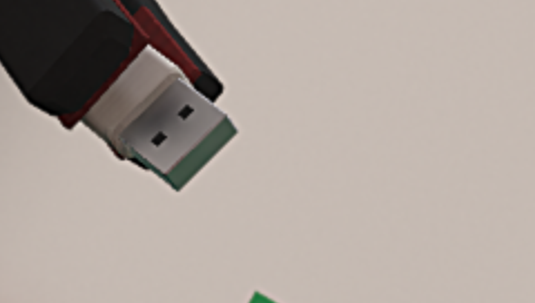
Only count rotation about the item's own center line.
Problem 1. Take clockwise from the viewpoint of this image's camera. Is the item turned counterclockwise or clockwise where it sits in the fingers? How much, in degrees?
16° clockwise
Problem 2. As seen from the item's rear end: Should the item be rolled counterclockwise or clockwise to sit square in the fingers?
clockwise
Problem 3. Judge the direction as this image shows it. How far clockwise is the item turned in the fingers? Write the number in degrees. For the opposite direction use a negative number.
16
